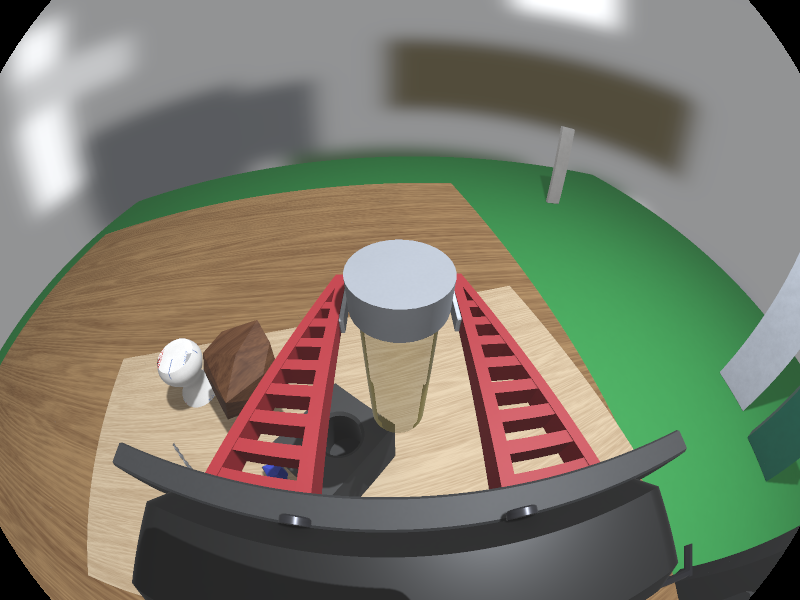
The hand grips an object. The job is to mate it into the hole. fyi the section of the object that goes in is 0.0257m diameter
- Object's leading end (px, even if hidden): [398, 410]
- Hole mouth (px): [338, 433]
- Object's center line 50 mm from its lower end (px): [398, 353]
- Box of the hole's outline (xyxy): [316, 414, 361, 454]
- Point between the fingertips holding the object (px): [398, 279]
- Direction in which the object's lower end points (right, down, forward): [-0.01, 0.73, 0.69]
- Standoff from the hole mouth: 24.4 mm
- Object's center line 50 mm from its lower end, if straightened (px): [398, 348]
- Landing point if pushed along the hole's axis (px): [397, 429]
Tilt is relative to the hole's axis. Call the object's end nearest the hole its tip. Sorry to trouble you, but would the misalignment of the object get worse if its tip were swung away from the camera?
Yes
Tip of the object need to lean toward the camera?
Yes
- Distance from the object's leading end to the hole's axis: 34.5 mm
